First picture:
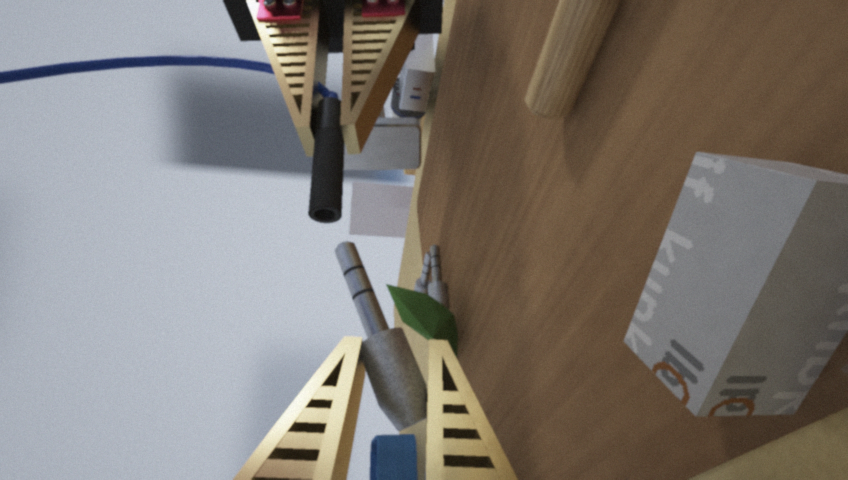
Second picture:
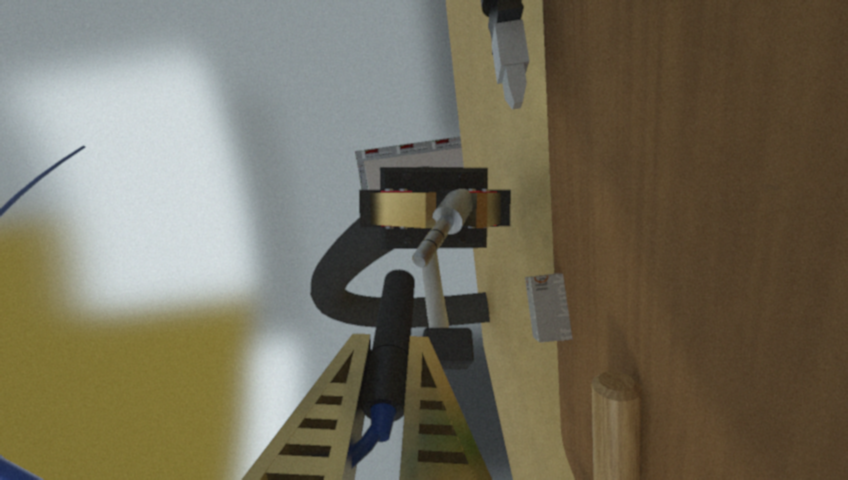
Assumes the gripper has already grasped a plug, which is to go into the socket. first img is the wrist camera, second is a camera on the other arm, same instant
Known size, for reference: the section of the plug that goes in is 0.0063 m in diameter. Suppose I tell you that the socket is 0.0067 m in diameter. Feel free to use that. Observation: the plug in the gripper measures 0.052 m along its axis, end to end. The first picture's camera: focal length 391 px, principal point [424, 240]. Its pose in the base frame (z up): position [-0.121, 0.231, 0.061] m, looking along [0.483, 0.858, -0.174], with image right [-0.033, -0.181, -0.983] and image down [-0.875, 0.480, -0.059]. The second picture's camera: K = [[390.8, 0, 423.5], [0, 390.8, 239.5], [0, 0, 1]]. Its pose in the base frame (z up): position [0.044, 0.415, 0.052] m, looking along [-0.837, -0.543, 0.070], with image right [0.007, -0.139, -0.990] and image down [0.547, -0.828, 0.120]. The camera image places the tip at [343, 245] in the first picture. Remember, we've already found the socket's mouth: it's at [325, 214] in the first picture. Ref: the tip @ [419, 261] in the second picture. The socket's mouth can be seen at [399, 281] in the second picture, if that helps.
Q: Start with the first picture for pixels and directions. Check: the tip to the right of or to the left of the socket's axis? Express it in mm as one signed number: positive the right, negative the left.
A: 6
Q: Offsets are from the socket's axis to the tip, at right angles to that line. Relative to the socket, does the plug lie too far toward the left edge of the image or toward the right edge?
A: It lies too far toward the right edge.
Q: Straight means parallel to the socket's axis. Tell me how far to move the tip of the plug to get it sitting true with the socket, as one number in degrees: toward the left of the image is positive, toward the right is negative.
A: -20°
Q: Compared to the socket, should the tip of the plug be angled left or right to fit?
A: Right.
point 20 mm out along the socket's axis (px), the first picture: [321, 274]
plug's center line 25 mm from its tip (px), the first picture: [373, 321]
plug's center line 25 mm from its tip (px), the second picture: [443, 226]
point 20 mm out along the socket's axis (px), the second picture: [404, 246]
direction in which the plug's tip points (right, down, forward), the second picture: [-0.37, 0.52, -0.77]
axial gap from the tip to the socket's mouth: 11 mm
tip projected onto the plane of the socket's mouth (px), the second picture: [417, 281]
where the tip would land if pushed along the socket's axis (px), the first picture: [344, 214]
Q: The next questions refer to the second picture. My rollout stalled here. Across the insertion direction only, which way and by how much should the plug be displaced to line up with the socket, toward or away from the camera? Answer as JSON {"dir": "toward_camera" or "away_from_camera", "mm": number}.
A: {"dir": "away_from_camera", "mm": 1}
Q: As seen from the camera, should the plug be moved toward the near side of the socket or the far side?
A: far
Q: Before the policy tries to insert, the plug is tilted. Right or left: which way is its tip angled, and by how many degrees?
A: Left, 20 degrees
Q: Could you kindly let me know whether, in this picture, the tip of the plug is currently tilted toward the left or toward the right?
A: The tip is tilted toward the left.
